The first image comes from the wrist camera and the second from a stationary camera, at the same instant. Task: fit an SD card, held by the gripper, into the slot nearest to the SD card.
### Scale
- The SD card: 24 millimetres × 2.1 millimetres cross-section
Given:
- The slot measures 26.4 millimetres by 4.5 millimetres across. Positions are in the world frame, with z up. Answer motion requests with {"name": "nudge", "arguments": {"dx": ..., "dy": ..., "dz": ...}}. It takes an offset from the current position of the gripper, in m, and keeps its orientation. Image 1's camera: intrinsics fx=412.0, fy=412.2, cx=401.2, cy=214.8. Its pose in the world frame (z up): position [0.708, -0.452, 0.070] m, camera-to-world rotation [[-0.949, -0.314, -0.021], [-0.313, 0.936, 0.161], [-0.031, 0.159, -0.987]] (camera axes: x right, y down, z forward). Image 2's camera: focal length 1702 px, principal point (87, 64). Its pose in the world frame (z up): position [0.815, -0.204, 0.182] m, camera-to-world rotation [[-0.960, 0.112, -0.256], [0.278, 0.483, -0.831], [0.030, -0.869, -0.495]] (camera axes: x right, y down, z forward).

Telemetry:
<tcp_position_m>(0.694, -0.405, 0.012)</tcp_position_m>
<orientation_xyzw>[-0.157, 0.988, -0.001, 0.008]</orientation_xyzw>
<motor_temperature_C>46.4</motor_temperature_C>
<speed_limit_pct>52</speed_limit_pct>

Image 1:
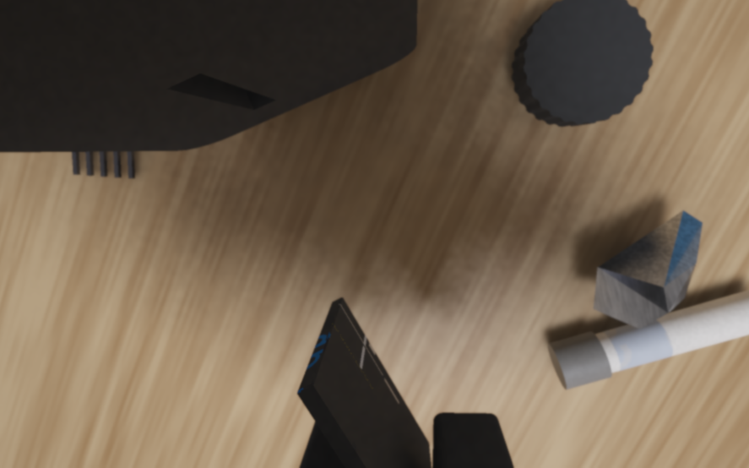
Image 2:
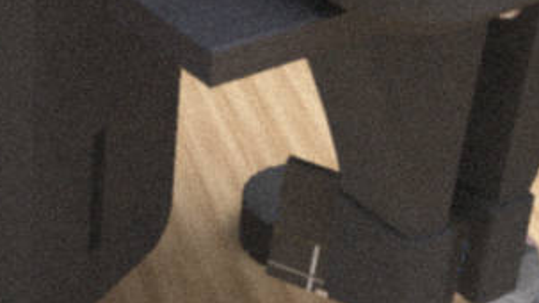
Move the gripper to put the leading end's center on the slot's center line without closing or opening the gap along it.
{"name": "nudge", "arguments": {"dx": 0.000, "dy": 0.000, "dz": -0.009}}

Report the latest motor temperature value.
46.4 C

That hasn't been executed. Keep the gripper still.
{"name": "nudge", "arguments": {"dx": 0.000, "dy": 0.000, "dz": 0.000}}
